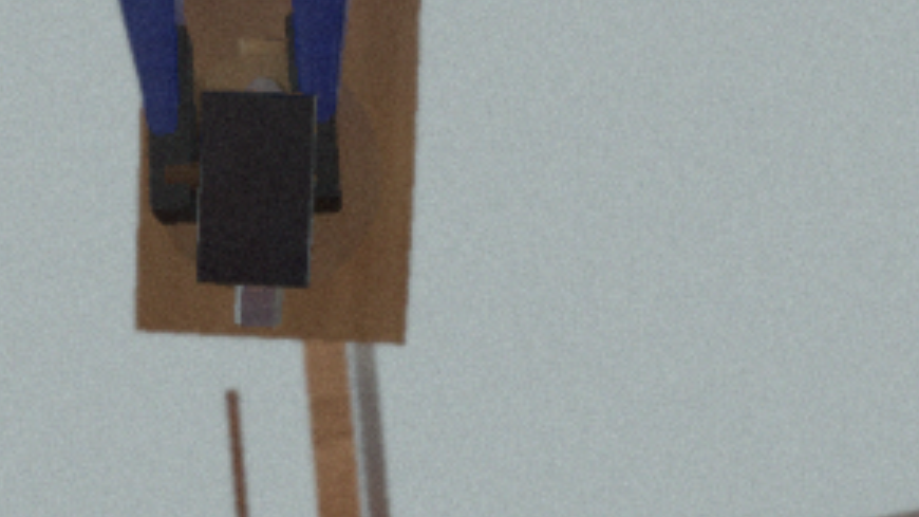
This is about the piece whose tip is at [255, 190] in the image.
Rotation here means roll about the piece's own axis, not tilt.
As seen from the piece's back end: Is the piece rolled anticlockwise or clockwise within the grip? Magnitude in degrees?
Anticlockwise, 6°
